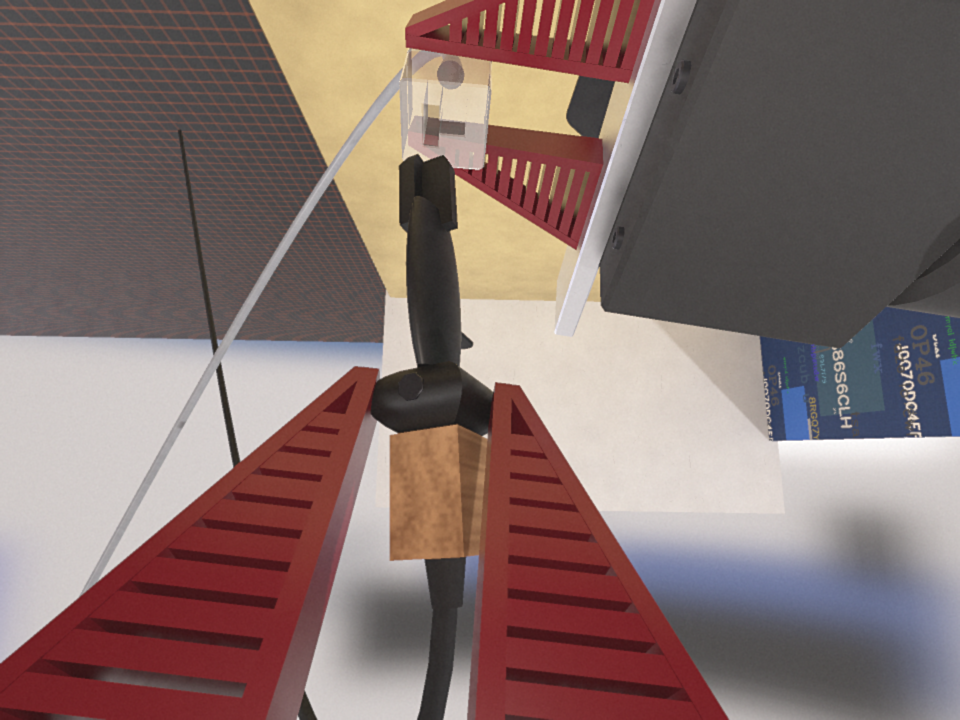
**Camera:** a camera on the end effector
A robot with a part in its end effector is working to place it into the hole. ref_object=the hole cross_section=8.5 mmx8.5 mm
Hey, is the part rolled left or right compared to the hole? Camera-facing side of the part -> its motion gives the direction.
Left
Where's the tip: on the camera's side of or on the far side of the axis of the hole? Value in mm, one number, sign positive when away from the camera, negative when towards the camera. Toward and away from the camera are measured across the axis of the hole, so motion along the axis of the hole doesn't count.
-2
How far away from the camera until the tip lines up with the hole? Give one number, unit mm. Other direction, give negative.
2
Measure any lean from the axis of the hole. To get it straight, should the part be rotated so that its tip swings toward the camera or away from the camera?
Away from the camera
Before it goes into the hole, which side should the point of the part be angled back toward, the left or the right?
It should be angled back toward the right.
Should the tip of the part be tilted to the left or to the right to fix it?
The tip should be tilted to the right.
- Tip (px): (430,163)
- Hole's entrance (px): (444,127)
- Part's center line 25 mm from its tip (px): (435,285)
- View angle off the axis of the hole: 28°
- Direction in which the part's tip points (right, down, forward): [-0.06, -0.93, 0.35]
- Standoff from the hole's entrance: 17 mm
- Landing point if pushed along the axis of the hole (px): (437,117)
